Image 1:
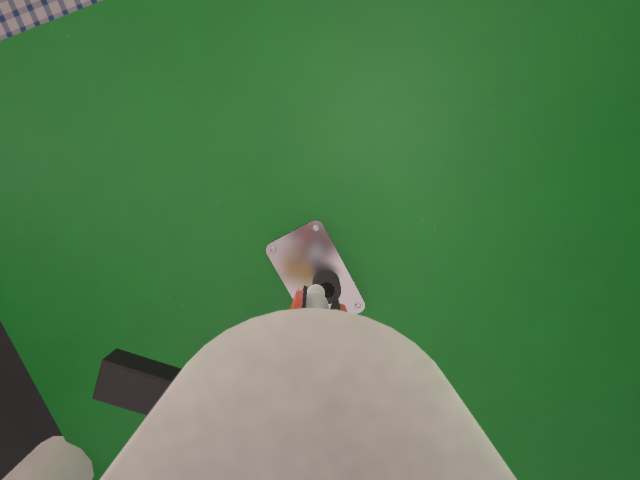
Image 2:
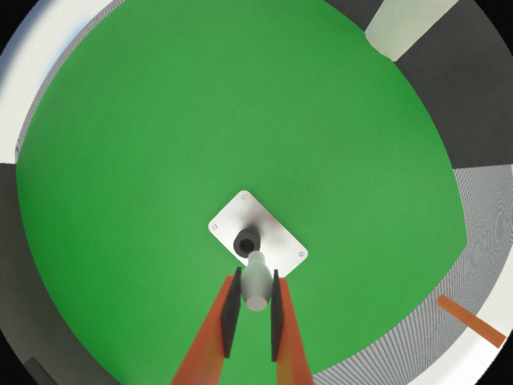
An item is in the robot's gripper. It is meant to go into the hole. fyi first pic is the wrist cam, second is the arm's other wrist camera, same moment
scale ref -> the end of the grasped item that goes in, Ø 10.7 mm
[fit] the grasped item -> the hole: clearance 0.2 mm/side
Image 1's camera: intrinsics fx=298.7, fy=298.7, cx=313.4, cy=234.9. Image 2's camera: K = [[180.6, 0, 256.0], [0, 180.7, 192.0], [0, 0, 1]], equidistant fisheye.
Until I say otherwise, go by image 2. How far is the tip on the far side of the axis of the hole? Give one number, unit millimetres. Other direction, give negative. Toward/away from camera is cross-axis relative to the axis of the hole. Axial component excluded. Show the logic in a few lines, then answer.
Image 2: tip at x=256, y=258, hole at x=246, y=246
Image 1: tip at x=316, y=292, hole at x=326, y=290
Let g be the gap along the axis, d the offset away from image 2's camera, and s the offset to the right in image 2
s ≈ 8.3 mm
In image 2 it looks 5.4 mm out along the axis: 0.33 g + 0.94 d - 0.09 s = 5.4
In image 1 it looks 0.7 mm out along the axis: 0.36 g - 0.78 d - 0.51 s = 0.7
Solving: g = 15.8 mm, d = 1.0 mm
Answer: +1.0
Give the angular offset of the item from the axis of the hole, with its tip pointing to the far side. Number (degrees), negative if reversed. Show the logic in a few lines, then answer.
If it were straight, the item would be seen about 23° from end-on
It's seen about 25° from end-on
Its rear end leans 25 - 23 = 2° to the far side, so its tip points to the near side
Answer: -2
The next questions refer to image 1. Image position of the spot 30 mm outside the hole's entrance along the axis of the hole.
x=327, y=309
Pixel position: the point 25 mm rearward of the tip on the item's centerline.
x=314, y=306
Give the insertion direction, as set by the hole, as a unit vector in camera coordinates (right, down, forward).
[0.02, -0.18, 0.98]
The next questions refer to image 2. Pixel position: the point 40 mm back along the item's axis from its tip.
x=256, y=296
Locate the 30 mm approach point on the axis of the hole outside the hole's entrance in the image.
x=240, y=262
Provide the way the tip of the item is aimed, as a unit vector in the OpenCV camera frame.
[0.00, -0.08, 1.00]
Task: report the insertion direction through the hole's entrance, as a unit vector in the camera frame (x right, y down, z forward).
[0.05, -0.03, 1.00]
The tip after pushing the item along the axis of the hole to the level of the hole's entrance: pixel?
x=257, y=249
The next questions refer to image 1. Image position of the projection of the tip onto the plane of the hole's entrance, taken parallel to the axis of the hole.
x=316, y=283
